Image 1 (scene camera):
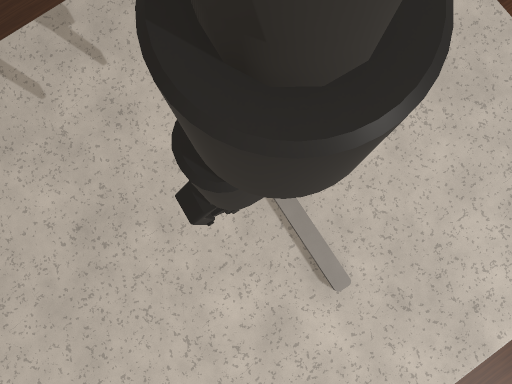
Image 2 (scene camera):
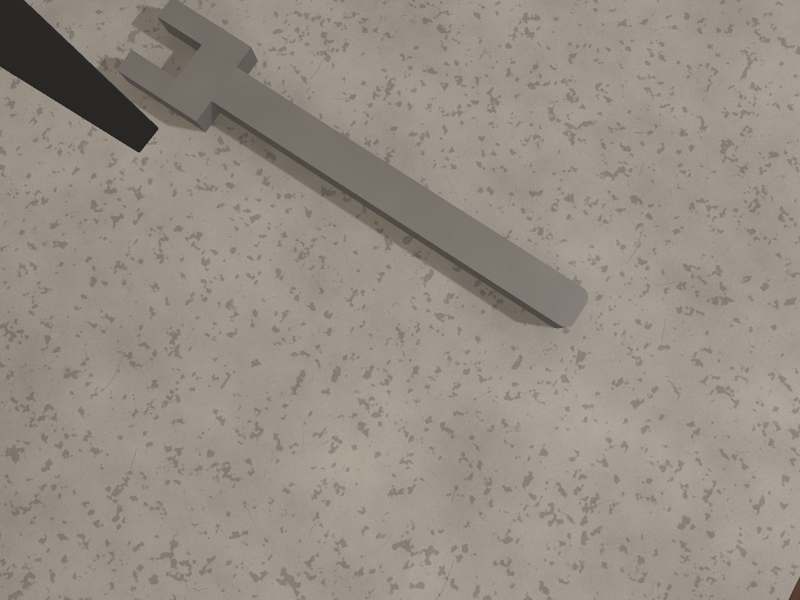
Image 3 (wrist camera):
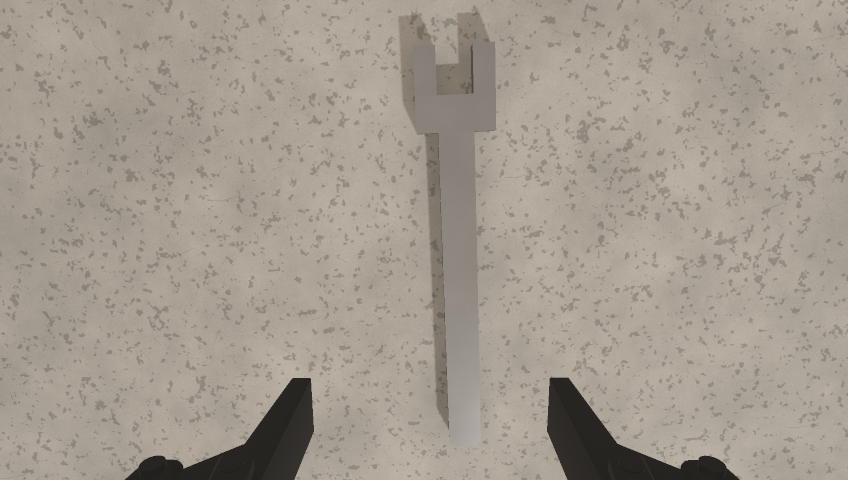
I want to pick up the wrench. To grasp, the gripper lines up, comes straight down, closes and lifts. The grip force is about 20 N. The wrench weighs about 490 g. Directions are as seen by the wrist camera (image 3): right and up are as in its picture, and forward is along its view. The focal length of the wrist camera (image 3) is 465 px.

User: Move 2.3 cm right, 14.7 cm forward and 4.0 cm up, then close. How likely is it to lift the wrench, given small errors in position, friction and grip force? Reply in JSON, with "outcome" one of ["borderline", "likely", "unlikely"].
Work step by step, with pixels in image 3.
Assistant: Open fingertips: (410, 249) and (520, 249)
Their height above the table: 0.4 cm
Way in: clear.
The fingers overlap it by 0.8 cm from their tips.
Width at the pads: 1.9 cm
Once gripped, the pads press on it head-on.
Weight: about 490 g
Center of mass: (458, 241), 0.6 cm horizontally from the middle of where it's gripped
The pads can hold that.
Answer: {"outcome": "likely"}

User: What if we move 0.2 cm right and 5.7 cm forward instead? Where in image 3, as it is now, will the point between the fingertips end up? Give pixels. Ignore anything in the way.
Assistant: (433, 355)

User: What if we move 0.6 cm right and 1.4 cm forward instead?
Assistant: (449, 388)

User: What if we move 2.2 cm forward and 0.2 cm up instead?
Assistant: (429, 376)

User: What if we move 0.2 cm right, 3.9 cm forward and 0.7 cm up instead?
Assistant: (433, 346)

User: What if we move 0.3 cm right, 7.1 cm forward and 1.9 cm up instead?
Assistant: (434, 302)

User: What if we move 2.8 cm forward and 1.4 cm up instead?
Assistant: (428, 333)

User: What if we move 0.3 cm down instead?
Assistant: (430, 414)

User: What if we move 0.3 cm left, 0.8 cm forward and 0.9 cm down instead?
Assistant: (418, 426)
